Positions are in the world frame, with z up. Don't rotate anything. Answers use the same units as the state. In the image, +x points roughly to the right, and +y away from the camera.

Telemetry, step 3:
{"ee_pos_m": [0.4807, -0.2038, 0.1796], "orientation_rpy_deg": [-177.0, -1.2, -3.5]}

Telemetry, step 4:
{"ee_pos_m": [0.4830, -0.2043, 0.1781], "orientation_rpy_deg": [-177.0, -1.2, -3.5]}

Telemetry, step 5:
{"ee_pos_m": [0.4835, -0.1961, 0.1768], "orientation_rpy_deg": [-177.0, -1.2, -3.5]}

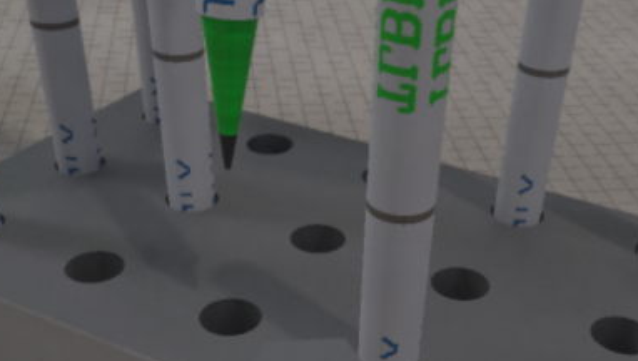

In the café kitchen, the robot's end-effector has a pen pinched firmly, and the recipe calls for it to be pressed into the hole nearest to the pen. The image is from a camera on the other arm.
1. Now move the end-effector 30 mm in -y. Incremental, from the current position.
[0.0000, -0.0300, 0.0000]
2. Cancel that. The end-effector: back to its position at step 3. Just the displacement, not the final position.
[-0.0028, -0.0077, 0.0028]
